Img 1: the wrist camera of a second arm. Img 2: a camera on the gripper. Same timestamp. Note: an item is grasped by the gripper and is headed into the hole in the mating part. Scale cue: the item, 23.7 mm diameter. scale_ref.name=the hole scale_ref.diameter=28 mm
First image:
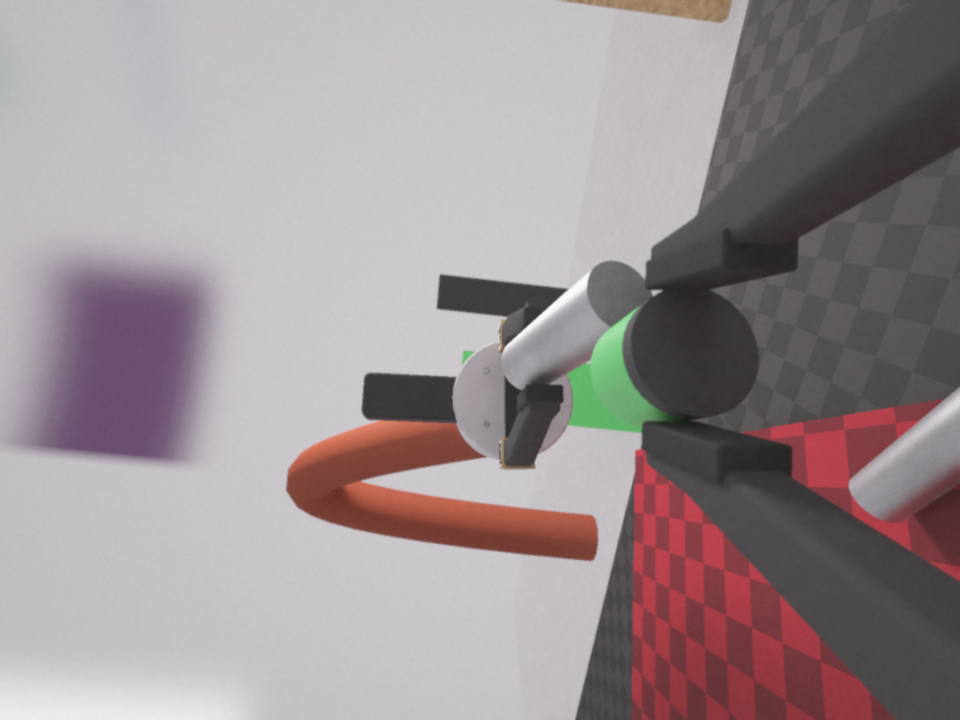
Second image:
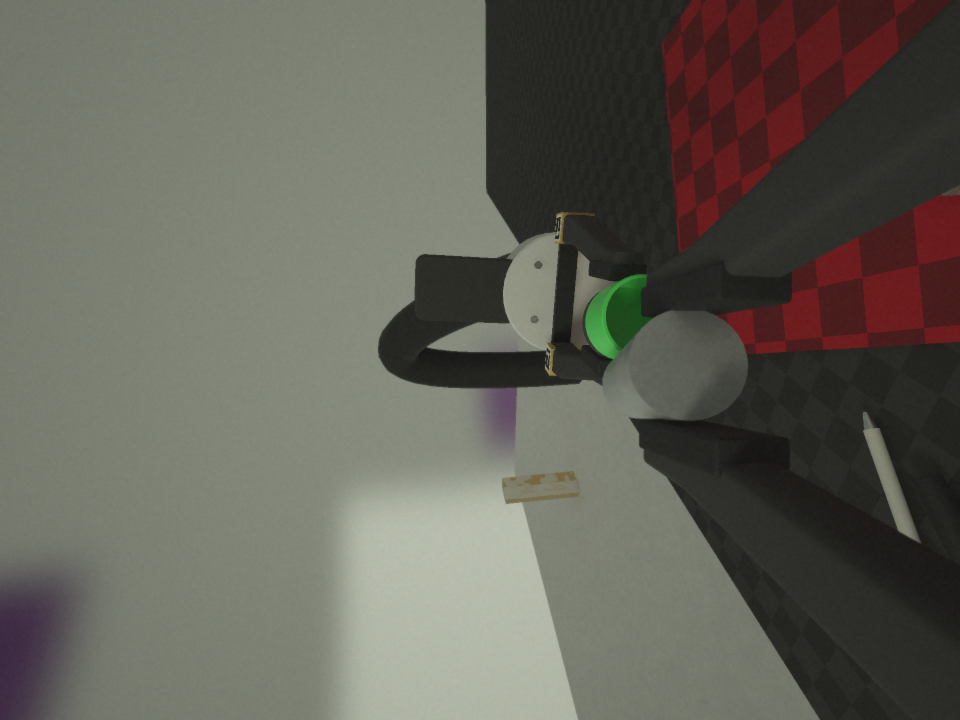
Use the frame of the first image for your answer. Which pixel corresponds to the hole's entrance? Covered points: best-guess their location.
[642, 373]

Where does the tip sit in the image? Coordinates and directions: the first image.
[621, 295]

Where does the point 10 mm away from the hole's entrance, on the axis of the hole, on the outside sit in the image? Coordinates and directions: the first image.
[628, 379]

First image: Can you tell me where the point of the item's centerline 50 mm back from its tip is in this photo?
[546, 350]

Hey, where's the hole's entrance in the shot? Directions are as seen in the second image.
[644, 316]

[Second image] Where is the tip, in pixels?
[637, 384]

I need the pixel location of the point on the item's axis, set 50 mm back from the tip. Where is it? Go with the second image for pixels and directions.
[668, 371]

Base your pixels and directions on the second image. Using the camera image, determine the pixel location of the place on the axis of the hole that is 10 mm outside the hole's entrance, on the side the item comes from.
[655, 313]

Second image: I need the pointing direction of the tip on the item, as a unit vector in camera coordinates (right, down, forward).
[0.17, 0.11, 0.98]

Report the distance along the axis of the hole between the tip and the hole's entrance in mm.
3.1 mm

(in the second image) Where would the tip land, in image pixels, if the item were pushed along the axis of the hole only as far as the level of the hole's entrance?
[633, 384]

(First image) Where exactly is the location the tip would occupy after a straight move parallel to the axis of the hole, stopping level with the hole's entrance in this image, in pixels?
[625, 292]

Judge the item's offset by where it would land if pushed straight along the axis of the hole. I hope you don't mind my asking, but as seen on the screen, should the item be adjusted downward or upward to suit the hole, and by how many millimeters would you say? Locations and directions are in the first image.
Downward, 24.1 mm

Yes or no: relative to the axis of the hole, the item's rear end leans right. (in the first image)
no

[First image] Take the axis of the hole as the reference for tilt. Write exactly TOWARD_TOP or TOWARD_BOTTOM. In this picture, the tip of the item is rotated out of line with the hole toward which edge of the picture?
TOWARD_TOP

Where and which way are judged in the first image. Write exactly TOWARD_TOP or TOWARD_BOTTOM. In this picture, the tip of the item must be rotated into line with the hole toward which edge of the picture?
TOWARD_BOTTOM
